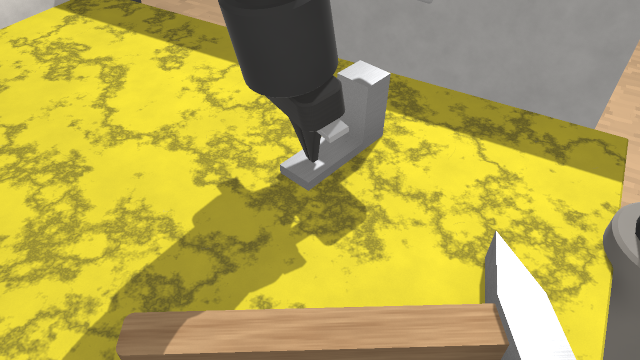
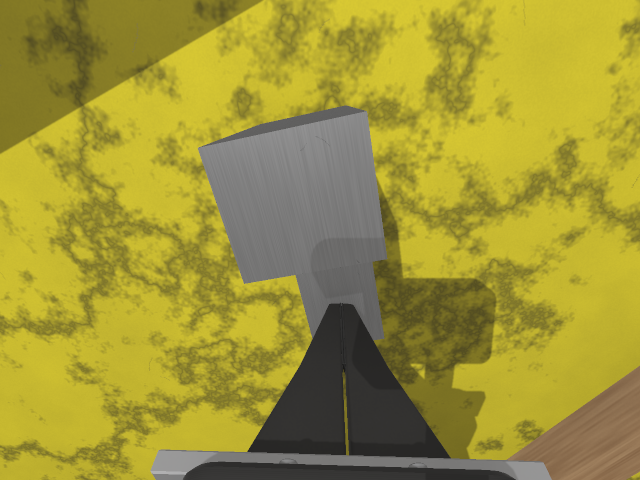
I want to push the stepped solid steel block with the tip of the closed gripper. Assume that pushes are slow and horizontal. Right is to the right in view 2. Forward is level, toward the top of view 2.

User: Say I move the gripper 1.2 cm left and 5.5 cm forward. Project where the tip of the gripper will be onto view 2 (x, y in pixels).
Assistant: (314, 192)

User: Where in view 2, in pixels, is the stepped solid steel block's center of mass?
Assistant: (316, 205)

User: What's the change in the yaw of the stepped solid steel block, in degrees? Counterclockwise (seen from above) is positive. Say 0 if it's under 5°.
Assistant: 0

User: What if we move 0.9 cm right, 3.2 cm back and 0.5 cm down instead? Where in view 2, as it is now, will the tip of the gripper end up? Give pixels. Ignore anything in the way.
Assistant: (356, 353)

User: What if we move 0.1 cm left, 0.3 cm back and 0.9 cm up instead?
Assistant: (339, 324)

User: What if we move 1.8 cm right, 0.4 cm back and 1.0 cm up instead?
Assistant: (383, 328)

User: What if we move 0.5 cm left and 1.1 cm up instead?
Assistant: (330, 321)

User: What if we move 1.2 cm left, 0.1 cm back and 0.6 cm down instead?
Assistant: (315, 301)
